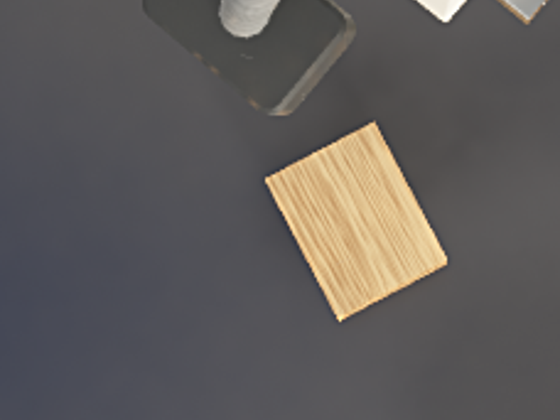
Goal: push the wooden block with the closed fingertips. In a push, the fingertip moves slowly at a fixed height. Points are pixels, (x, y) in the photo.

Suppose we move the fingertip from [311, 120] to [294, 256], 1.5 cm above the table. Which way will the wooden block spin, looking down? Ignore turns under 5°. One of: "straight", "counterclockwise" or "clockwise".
counterclockwise
